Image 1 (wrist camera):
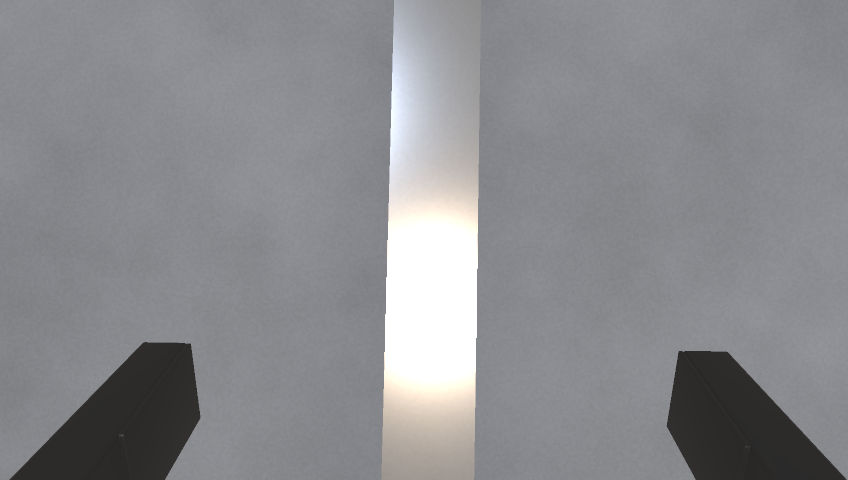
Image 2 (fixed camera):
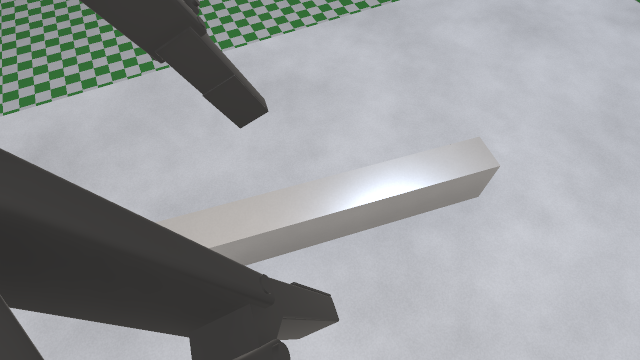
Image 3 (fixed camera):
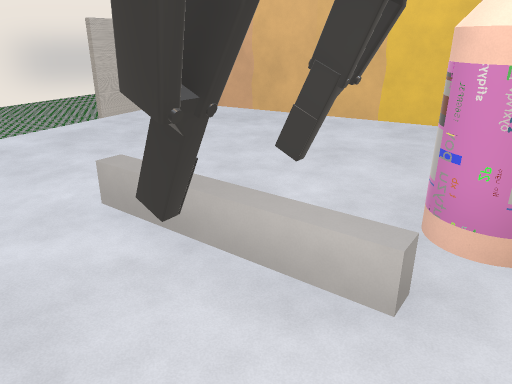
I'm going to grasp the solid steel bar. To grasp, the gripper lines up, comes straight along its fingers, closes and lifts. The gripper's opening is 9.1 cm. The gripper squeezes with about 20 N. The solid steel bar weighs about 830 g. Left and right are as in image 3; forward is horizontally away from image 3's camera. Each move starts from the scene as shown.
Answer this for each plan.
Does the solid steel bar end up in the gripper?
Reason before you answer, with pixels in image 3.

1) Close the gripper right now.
Open fingertips: (166, 201) and (285, 153)
Their height above the table: 3.9 cm
Way in: clear.
Between the pads: nothing. They close 0.7 cm short of it.
Answer: No

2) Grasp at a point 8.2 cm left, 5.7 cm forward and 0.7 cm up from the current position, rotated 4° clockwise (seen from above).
Open fingertips: (31, 147) and (166, 122)
Their height above the table: 4.6 cm
Way in: clear.
Between the pads: nothing. They close 1.5 cm short of it.
Answer: No
